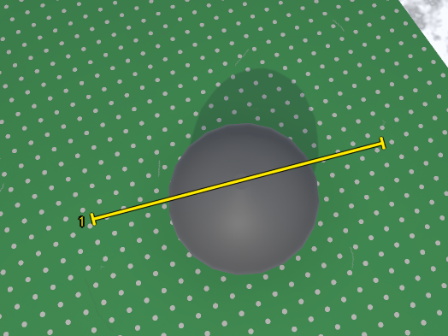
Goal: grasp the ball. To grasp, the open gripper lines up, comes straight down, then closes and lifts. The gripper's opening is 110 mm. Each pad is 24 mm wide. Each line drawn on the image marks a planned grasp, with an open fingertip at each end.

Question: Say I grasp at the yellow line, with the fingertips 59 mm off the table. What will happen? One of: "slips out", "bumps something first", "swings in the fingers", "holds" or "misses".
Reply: slips out
